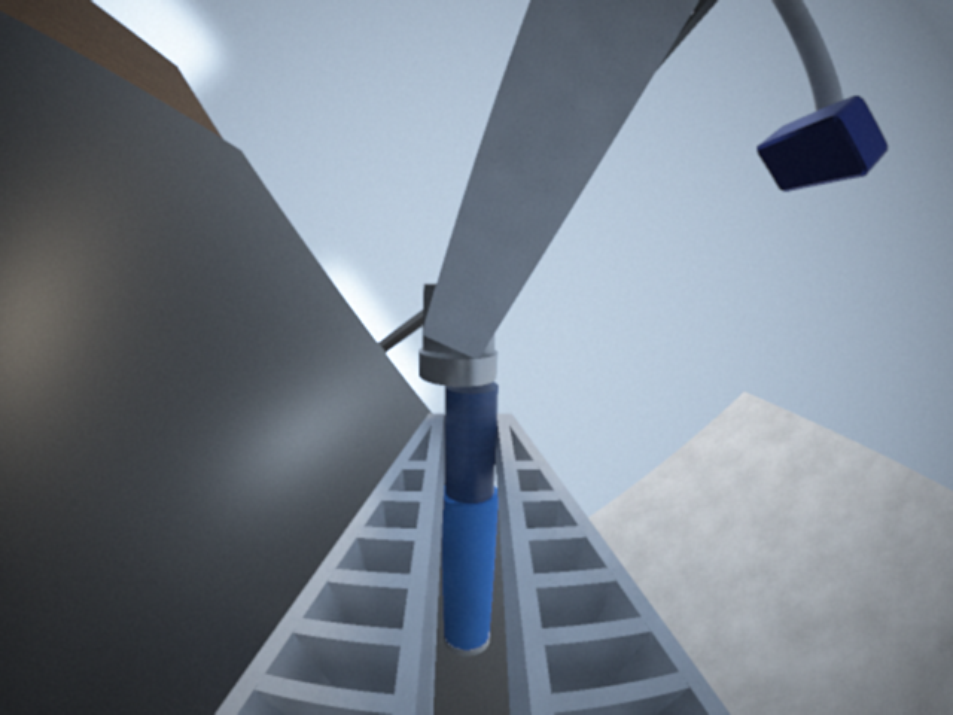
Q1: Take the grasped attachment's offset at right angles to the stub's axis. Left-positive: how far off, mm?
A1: 4.4 mm

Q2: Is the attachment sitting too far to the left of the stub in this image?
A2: Yes

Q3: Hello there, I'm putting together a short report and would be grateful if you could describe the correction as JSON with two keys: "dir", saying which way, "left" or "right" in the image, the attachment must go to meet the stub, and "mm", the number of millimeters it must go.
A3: {"dir": "right", "mm": 4.4}
